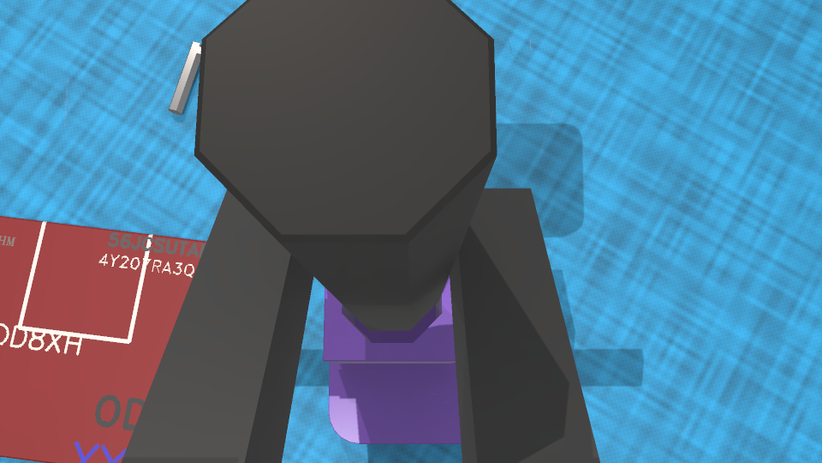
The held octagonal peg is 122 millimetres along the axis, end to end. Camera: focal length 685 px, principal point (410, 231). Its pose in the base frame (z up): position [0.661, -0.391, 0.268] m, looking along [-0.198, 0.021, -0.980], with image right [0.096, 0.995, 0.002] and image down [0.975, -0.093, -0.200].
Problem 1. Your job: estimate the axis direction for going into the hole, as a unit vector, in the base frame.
[0.00, 0.00, -1.00]
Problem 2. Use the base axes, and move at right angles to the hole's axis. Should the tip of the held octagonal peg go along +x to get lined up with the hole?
Yes
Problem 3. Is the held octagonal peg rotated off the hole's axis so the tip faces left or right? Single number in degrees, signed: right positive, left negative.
0
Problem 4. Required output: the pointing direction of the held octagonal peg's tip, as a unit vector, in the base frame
[0.00, 0.00, -1.00]
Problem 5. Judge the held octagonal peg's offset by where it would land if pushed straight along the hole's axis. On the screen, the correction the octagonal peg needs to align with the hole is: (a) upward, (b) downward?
(b) downward
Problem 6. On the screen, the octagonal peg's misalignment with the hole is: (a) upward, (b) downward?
(a) upward
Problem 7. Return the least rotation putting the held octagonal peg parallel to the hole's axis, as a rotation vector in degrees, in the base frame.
[0, 0, 0]
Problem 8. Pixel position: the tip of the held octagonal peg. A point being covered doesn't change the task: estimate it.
(390, 281)
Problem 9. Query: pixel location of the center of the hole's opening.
(392, 292)
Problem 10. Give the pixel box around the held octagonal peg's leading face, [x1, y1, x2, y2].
[343, 236, 436, 328]
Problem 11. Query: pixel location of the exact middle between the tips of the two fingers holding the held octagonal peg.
(380, 227)
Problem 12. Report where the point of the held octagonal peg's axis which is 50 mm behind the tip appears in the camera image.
(382, 247)
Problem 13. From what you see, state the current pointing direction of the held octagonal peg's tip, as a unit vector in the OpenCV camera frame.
[0.00, 0.20, 0.98]
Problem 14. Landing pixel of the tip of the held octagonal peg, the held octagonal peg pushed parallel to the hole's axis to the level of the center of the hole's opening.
(391, 288)
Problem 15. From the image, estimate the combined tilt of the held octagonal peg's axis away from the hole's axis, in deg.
0 degrees
